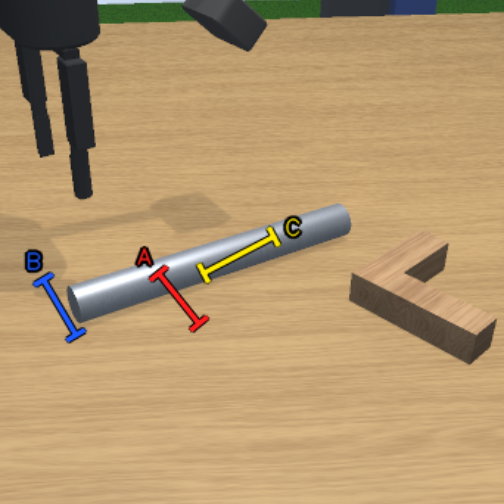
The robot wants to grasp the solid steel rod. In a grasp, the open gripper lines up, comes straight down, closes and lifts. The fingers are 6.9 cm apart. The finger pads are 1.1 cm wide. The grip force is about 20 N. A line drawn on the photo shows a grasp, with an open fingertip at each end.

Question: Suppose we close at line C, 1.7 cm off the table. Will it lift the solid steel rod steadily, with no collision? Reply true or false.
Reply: false
